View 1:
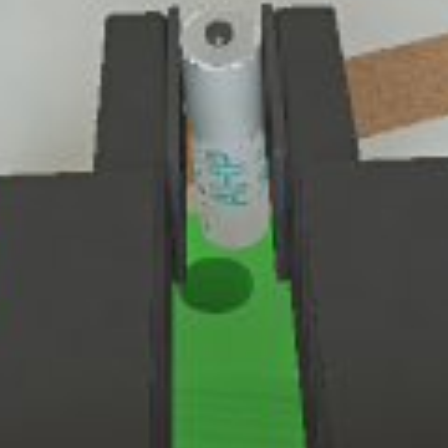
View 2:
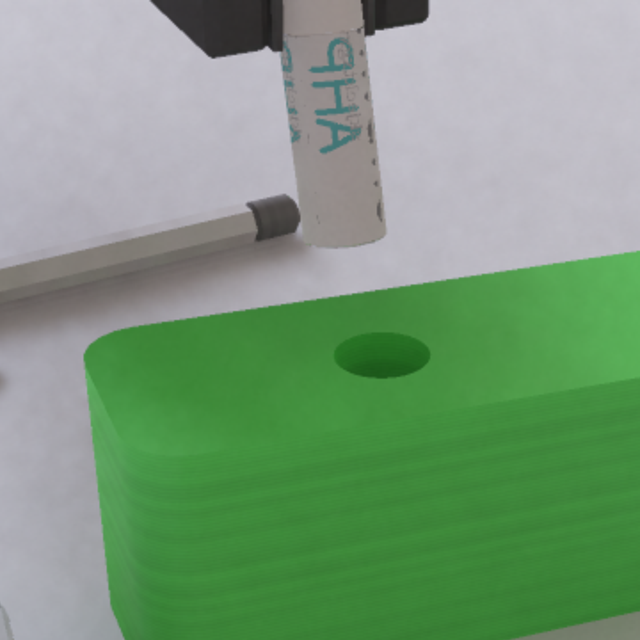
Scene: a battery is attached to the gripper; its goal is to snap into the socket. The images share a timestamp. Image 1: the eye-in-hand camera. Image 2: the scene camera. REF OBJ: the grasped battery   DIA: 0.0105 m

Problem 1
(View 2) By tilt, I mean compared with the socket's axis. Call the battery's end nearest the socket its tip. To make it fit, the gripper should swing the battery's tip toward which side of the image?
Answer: Left
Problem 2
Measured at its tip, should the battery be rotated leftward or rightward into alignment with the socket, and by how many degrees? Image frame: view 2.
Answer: Leftward, 5°
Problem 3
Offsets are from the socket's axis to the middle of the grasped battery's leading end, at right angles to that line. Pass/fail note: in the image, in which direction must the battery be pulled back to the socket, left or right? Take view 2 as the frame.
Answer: Right
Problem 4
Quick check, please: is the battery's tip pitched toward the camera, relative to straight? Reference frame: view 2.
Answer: Yes
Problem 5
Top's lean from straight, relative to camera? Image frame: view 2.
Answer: 13° away from the camera.
